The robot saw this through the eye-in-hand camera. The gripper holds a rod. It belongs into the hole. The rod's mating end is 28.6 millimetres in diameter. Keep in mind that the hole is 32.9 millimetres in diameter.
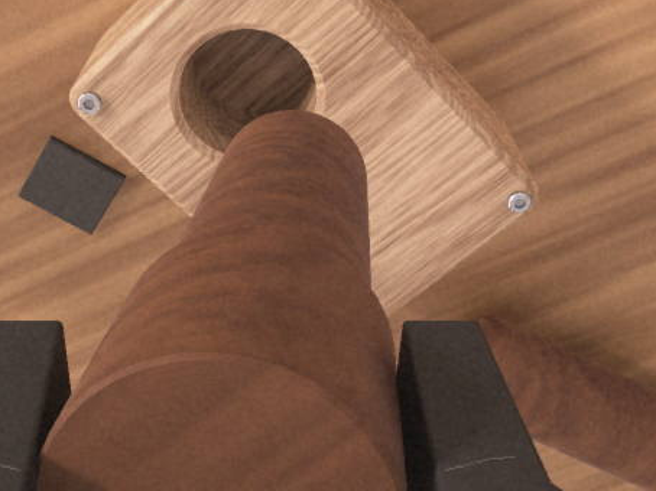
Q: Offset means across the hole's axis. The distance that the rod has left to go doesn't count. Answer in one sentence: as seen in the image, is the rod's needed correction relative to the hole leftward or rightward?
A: Its needed correction is leftward.
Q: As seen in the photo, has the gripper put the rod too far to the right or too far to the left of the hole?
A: It has put it too far to the right.
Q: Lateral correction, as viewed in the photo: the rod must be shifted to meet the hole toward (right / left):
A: Left
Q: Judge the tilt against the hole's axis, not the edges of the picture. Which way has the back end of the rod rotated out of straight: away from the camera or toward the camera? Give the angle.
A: Toward the camera, 10°
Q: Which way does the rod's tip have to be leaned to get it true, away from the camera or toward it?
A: Toward
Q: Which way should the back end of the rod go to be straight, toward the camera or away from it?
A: Away from the camera, by 10°.
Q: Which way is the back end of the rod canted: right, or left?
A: It's canted left.
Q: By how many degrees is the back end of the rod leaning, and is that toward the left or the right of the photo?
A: 4°, toward the left.
